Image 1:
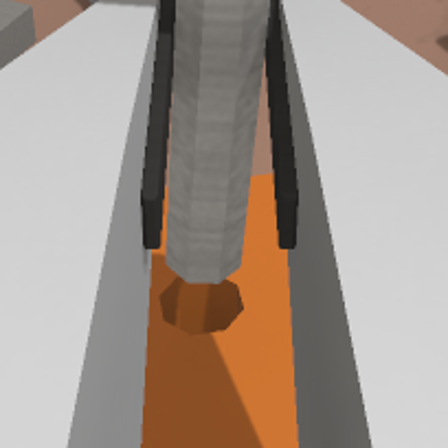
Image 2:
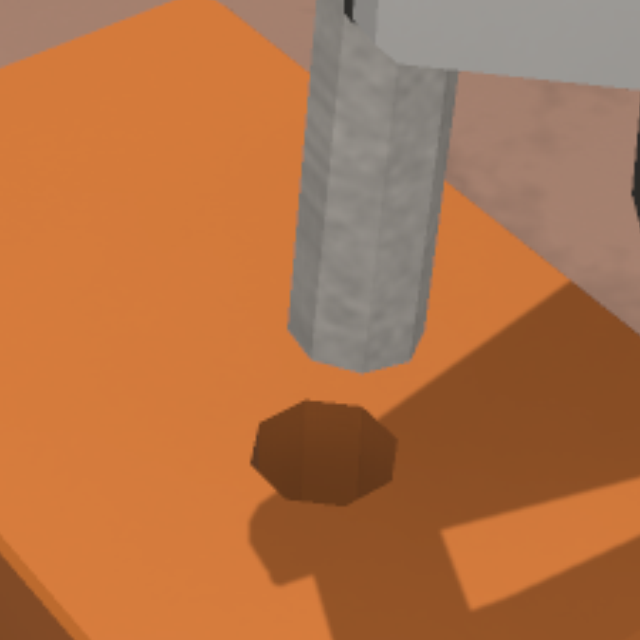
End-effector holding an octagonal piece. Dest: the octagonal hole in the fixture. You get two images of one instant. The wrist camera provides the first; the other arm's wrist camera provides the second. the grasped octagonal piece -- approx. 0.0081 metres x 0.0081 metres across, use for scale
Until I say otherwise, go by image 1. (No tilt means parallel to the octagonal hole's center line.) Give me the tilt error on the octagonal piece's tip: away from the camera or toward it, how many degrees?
Away from the camera, 5°

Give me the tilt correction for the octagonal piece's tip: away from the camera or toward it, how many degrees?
Toward the camera, 5°

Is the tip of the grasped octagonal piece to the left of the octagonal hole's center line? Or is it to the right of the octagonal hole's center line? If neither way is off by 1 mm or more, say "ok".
ok

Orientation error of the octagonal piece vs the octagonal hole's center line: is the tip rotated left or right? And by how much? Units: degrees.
Left, 3°

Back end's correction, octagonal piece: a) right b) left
b

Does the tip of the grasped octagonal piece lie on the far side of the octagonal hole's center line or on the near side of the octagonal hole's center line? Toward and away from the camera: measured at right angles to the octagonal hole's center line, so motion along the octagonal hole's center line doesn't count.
Near side

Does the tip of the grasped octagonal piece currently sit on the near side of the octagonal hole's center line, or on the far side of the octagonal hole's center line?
Near side
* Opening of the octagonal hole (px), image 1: x=201, y=302
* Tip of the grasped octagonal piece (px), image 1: x=203, y=253
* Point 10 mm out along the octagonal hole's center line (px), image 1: x=200, y=238
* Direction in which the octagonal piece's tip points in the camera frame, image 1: [-0.06, 0.80, 0.60]
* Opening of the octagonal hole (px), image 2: x=324, y=451
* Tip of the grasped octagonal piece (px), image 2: x=356, y=330
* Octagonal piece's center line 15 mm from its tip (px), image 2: x=378, y=131
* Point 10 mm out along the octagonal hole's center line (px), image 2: x=329, y=340
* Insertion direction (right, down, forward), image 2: [-0.02, 0.76, 0.64]
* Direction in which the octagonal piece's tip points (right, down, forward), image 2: [-0.07, 0.82, 0.57]
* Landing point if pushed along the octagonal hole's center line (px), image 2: x=350, y=438
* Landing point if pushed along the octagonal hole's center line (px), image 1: x=204, y=315

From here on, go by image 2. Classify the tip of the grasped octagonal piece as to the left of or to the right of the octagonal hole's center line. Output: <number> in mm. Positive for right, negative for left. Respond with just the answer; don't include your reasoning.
1.7

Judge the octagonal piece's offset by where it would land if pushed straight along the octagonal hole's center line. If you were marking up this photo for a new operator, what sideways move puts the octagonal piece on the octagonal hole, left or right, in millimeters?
Left, 1.7 mm
